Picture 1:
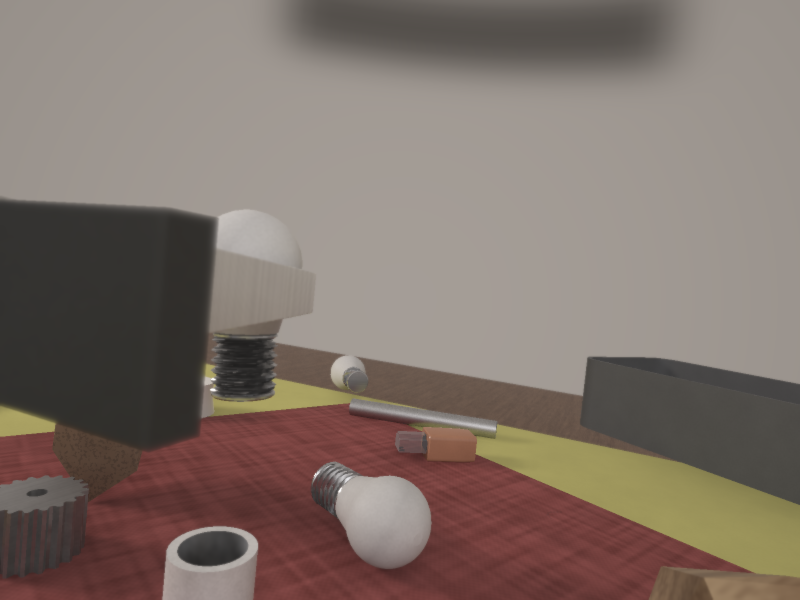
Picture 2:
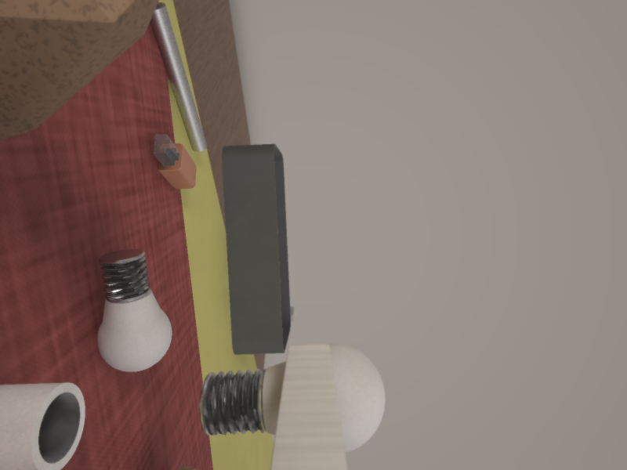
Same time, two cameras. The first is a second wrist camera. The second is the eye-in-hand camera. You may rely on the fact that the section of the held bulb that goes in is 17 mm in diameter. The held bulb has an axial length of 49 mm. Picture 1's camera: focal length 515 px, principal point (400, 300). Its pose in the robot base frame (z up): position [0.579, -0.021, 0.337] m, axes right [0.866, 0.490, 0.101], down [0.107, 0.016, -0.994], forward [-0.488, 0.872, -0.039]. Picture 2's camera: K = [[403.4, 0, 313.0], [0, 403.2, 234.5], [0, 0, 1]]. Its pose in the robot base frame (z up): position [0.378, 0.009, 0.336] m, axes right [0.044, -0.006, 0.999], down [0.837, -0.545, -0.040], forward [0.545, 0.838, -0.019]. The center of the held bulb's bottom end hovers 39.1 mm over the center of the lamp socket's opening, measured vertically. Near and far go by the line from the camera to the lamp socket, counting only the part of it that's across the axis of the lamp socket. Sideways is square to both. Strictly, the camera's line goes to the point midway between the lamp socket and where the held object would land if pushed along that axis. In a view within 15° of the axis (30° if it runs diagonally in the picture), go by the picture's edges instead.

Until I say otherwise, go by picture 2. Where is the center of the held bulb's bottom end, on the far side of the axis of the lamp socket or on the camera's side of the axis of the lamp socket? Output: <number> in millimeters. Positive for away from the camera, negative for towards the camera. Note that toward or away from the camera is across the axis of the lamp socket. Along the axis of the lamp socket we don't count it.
3.1
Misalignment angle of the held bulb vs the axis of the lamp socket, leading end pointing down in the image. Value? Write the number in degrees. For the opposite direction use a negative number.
1.3
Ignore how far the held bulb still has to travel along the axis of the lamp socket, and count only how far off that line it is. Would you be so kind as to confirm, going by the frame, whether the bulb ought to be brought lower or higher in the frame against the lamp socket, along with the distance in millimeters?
Lower, 4.8 mm
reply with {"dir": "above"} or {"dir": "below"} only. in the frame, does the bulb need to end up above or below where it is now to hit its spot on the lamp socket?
{"dir": "below"}
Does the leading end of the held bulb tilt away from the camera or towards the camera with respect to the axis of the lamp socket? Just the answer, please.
away
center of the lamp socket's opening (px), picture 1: (213, 547)
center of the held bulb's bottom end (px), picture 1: (243, 395)
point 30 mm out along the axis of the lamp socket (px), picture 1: (223, 433)
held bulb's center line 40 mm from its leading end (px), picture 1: (249, 244)
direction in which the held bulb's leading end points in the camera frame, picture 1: [-0.04, 1.00, 0.02]
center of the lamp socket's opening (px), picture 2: (60, 426)
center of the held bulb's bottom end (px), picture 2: (208, 403)
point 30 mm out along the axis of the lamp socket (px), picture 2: (170, 423)
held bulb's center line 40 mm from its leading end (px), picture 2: (351, 394)
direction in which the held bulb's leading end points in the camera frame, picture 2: [-0.99, 0.08, 0.06]
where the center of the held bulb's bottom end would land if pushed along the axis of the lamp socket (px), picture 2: (71, 407)
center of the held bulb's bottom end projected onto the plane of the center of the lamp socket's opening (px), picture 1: (230, 538)
